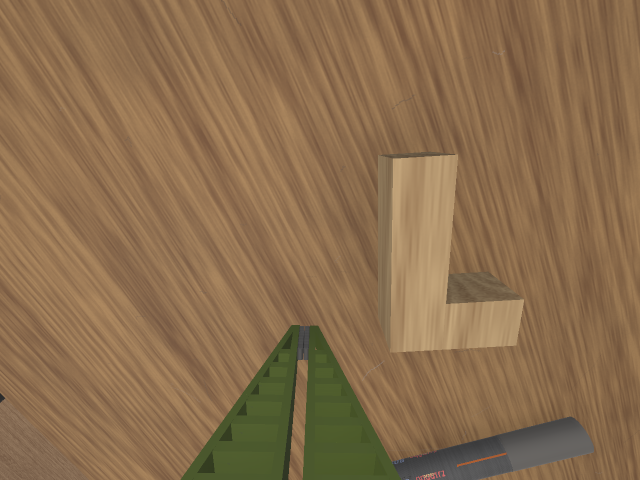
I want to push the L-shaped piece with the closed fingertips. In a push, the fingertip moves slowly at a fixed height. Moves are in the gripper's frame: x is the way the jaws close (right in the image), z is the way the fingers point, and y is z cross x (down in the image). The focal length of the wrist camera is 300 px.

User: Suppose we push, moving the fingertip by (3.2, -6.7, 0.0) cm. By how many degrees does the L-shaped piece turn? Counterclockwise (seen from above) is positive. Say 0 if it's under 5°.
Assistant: -12
